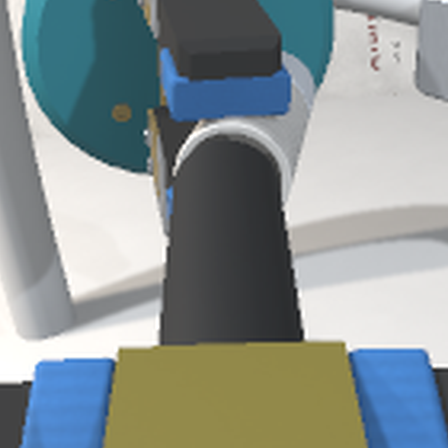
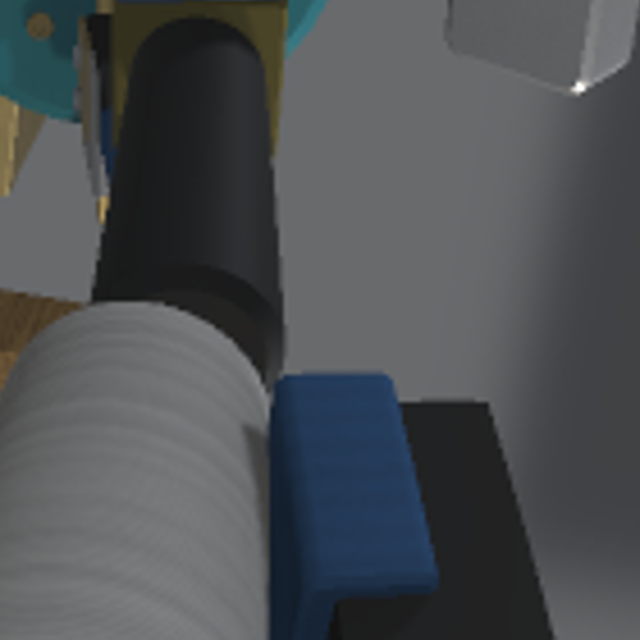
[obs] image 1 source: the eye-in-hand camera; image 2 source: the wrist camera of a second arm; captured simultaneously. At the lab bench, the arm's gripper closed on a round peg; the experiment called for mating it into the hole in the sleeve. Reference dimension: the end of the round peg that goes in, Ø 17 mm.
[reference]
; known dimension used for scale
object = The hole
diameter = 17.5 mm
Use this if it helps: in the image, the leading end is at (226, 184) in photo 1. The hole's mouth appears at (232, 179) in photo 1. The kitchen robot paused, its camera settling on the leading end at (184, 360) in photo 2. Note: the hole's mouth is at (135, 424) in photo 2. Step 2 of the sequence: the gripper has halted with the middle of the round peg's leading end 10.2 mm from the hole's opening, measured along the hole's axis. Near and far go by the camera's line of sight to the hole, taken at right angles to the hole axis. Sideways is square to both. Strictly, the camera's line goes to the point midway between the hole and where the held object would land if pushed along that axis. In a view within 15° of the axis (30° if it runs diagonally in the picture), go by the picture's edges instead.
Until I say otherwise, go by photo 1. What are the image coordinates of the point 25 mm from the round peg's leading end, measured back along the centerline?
(228, 259)

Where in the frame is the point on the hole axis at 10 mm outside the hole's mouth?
(222, 201)

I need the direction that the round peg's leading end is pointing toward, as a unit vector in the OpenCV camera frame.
[-0.01, -0.64, 0.77]

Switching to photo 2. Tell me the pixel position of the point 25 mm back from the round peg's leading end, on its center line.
(191, 213)

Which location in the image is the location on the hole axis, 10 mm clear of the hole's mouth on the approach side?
(147, 366)

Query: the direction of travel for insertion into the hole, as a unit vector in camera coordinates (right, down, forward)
[-0.13, 0.50, -0.85]

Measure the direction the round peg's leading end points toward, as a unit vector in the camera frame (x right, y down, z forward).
[-0.09, 0.65, -0.75]

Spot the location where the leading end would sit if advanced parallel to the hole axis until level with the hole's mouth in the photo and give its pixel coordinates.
(175, 418)

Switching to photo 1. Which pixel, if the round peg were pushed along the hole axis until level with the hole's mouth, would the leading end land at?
(235, 163)

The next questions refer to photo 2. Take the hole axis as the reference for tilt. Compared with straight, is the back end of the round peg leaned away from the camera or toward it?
Toward the camera

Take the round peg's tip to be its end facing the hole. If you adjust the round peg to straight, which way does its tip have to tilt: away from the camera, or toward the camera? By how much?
Toward the camera, 10 degrees

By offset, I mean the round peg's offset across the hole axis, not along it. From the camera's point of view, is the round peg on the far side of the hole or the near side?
The near side

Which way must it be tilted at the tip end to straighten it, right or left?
left

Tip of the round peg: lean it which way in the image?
Left

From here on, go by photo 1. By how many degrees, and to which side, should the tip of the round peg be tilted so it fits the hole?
10° to the right

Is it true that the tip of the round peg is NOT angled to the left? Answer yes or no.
no
